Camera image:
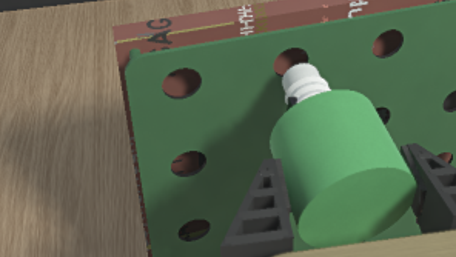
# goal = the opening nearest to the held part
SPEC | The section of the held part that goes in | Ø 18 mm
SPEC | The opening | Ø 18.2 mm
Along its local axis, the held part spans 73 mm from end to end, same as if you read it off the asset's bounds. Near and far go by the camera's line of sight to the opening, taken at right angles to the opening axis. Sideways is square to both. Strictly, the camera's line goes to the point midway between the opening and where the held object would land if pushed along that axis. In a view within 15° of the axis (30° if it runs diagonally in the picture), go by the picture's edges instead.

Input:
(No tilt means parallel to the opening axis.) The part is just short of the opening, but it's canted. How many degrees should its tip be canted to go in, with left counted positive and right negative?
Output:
+4°
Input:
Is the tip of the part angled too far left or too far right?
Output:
Too far right
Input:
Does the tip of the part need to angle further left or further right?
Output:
Further left
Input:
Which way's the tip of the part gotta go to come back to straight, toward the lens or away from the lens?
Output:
Away
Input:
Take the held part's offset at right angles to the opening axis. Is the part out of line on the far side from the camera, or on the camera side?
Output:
On the far side from the camera, 2 mm.
